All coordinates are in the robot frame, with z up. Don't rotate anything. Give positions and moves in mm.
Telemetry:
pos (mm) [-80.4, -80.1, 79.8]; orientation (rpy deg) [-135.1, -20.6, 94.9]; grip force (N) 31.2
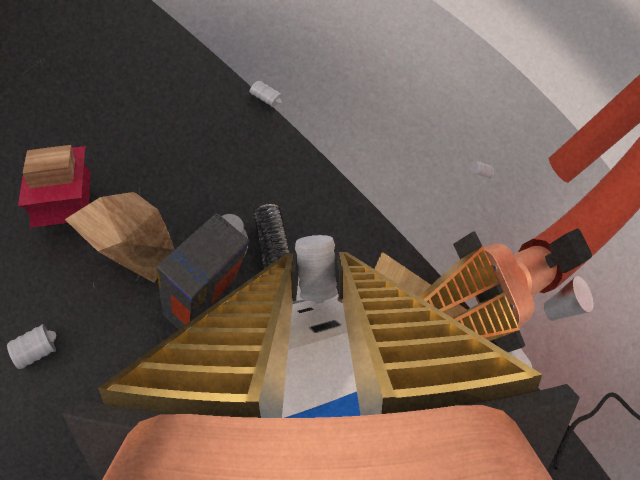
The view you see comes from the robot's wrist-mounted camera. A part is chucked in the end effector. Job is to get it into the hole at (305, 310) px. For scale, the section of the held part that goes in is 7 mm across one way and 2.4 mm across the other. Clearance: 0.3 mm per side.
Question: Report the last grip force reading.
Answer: 31.2 N

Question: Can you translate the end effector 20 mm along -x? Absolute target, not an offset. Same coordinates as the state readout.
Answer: [-100.4, -80.1, 79.8]
